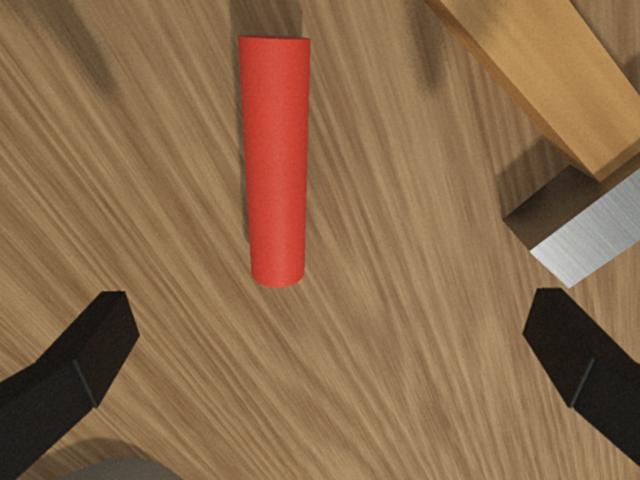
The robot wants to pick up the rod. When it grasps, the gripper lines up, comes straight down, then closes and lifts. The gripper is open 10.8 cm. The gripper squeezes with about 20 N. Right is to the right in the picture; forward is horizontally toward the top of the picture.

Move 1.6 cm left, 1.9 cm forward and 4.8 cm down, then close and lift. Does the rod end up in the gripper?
No

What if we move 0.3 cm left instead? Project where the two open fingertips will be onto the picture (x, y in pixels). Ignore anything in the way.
(122, 313) and (517, 311)

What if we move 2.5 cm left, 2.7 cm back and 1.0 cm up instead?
(53, 408) and (429, 408)

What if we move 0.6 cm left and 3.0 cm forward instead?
(78, 215) and (540, 210)

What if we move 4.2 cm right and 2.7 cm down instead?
(291, 262) and (619, 259)
